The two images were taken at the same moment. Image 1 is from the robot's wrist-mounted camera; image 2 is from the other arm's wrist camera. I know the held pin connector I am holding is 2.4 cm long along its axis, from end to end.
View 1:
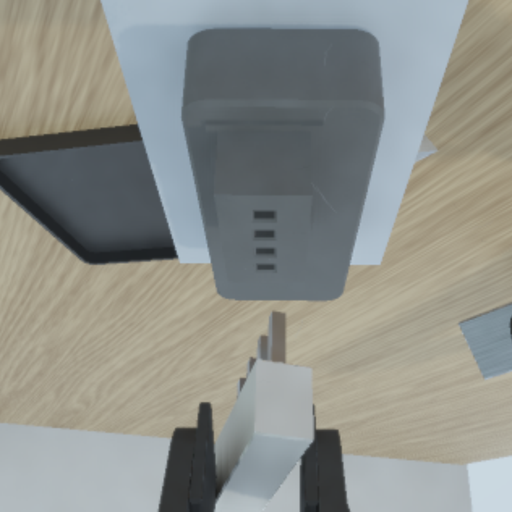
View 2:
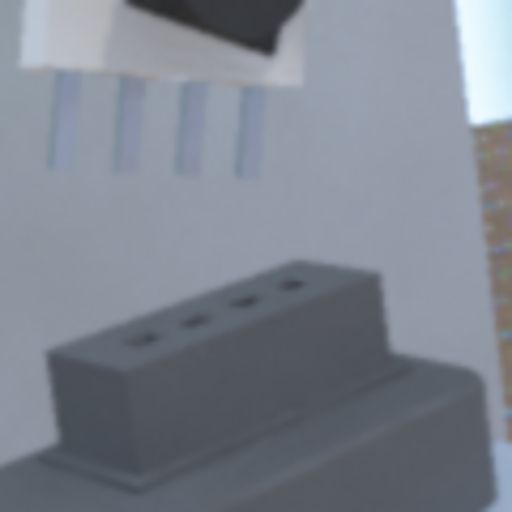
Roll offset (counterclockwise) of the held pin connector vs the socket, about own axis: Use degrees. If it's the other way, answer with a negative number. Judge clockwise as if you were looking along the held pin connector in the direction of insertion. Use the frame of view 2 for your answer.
-15
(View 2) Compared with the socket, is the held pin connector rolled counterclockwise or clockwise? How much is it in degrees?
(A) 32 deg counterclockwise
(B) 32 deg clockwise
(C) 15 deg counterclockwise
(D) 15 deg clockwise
D
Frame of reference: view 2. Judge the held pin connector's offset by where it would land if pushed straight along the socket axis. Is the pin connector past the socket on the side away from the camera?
No
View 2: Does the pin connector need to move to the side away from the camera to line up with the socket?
Yes
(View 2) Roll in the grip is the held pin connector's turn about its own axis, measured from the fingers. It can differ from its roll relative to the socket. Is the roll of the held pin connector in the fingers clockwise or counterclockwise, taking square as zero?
clockwise
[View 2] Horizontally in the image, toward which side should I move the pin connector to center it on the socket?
The right.
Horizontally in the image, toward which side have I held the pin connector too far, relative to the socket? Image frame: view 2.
The left.
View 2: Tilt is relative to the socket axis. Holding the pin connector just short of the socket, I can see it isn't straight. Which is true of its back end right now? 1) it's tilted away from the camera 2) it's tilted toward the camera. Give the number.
1
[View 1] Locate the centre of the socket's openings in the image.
(264, 244)
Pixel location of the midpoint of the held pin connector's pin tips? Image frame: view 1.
(259, 350)
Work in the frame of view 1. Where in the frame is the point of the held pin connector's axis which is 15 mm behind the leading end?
(258, 427)
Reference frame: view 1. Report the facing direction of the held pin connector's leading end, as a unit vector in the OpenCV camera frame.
[0.02, -0.72, 0.70]
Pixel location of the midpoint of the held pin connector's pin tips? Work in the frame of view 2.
(156, 174)
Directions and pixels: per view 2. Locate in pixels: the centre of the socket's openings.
(219, 310)
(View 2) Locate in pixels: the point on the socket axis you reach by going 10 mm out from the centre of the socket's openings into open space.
(208, 231)
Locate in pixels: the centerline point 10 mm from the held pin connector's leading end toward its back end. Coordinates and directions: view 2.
(162, 91)
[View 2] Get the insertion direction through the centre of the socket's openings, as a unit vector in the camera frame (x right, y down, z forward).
[0.12, 0.99, 0.12]
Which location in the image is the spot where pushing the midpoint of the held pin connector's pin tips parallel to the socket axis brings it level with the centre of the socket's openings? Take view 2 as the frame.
(177, 323)
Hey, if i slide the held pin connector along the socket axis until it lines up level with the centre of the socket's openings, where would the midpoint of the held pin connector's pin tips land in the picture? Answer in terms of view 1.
(261, 256)
